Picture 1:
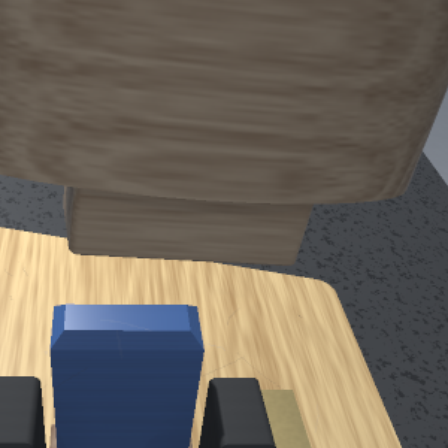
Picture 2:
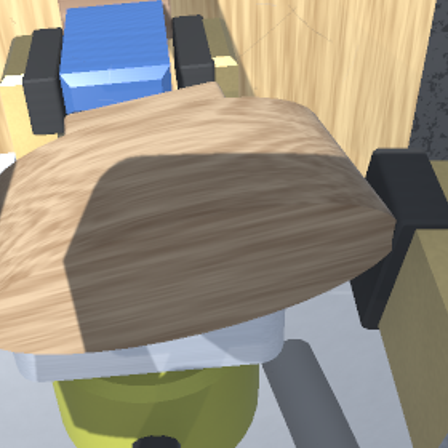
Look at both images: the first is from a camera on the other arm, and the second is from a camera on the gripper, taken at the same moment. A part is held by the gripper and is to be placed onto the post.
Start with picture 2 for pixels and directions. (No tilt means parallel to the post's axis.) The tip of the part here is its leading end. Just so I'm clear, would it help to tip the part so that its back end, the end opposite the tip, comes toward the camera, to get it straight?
No
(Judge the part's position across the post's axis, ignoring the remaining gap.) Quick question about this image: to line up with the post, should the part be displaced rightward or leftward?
It should be displaced leftward.
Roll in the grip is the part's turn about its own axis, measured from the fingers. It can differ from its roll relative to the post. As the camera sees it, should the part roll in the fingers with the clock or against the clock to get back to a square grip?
with the clock
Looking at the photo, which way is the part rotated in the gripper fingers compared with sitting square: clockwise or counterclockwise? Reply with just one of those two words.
counterclockwise
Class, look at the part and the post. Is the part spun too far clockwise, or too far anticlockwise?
anticlockwise
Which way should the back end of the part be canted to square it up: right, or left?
It should be canted left.
